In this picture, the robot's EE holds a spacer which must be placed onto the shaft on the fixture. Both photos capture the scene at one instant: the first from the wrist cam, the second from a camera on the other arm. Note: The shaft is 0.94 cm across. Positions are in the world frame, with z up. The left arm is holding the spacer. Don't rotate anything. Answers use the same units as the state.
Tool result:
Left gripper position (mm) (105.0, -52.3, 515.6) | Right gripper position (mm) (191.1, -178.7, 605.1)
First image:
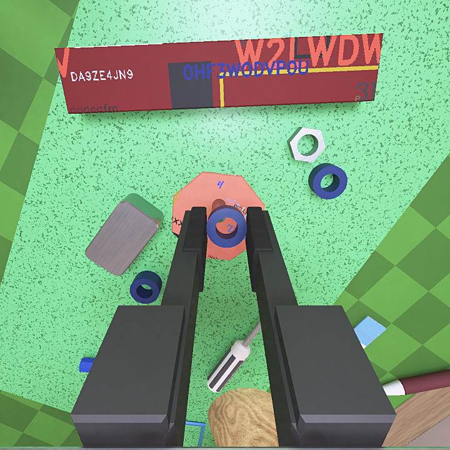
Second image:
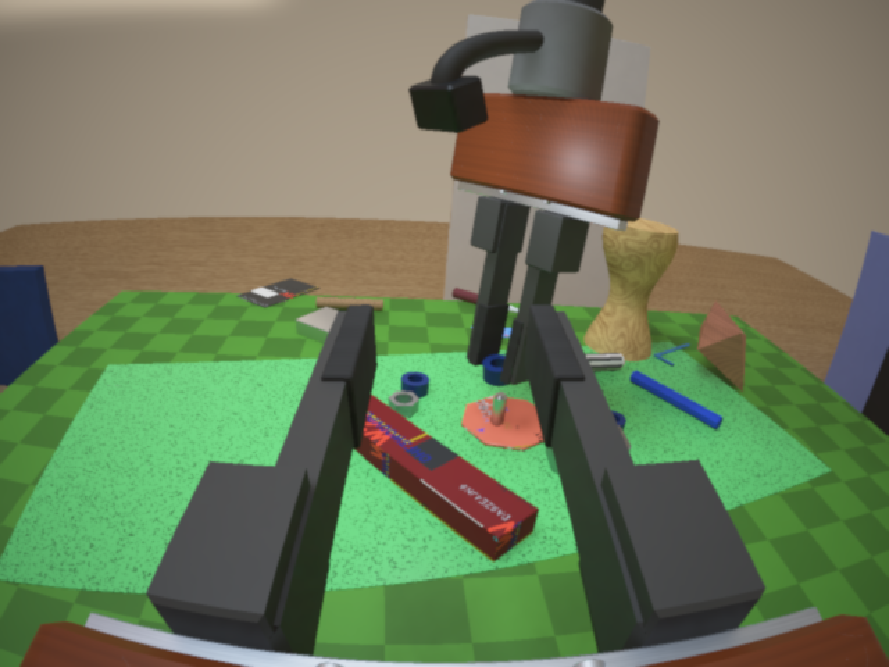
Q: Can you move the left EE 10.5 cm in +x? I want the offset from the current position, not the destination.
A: (105.0, 0.0, 0.0)
